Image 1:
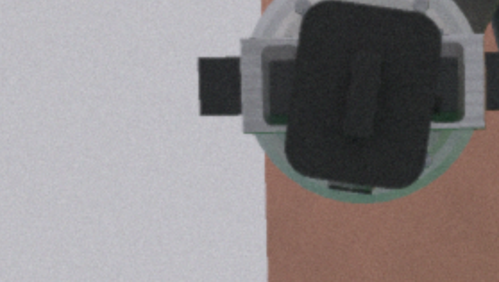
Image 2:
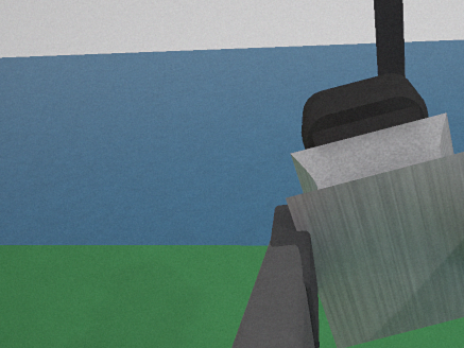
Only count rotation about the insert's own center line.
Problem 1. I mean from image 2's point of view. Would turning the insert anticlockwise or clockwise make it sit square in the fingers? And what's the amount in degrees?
clockwise, 9°

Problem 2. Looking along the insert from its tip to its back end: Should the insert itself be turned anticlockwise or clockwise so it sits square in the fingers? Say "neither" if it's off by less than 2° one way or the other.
anticlockwise

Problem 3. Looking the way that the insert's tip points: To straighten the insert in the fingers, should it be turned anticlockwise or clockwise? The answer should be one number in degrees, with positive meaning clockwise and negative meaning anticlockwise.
+9
